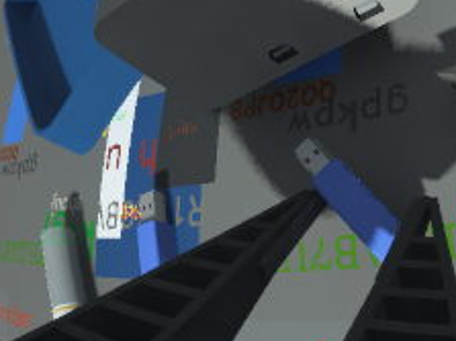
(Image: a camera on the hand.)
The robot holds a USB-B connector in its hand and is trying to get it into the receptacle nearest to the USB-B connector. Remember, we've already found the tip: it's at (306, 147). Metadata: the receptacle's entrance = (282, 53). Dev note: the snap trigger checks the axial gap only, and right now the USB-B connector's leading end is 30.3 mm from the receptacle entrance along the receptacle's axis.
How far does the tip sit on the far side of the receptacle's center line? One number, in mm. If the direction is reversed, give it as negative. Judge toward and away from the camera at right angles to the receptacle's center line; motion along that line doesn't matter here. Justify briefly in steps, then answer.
Tip at (306, 147), receptacle at (282, 53)
Gap along the axis ≈ 30.3 mm
Pushed straight in, it lands at (288, 63)
Its miss has a component of 11.5 px away from the camera
Scale that way ≈ 1.88 px/mm
Offset = 11.5 / 1.88 = 6.1 mm
Final answer: 6.1

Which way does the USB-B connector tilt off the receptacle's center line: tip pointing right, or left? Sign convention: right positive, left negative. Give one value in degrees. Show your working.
Tip at (306, 147)
30 mm back along its center line: (370, 219)
If it were straight, that would be at (332, 245)
The difference has a component of 42.9 px right
At about 3.68 px/mm, that's 42.9 / 3.68 = 11.7 mm
Its back end leans asin(11.7 / 30) = 23° that way, so its tip points left
Final answer: -23

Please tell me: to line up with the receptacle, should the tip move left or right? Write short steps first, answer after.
Tip at (306, 147), receptacle at (282, 53)
Gap along the axis ≈ 30.3 mm
Pushed straight in, it lands at (288, 63)
Its miss has a component of 4.3 px right
Scale that way ≈ 3.09 px/mm
Offset = 4.3 / 3.09 = 1.4 mm
Final answer: Left

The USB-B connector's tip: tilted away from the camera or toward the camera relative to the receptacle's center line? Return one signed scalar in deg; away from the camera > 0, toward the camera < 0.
10
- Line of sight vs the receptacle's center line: 53°
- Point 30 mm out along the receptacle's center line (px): (299, 138)
